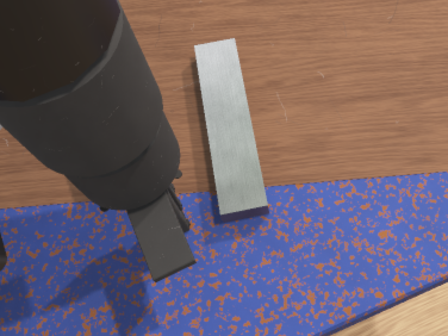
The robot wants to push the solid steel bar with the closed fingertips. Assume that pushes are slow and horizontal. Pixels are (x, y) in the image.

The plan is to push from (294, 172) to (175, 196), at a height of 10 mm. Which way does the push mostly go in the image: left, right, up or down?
left

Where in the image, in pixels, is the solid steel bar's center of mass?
(229, 124)

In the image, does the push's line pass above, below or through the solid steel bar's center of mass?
Below it

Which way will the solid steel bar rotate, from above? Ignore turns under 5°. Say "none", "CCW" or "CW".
CW
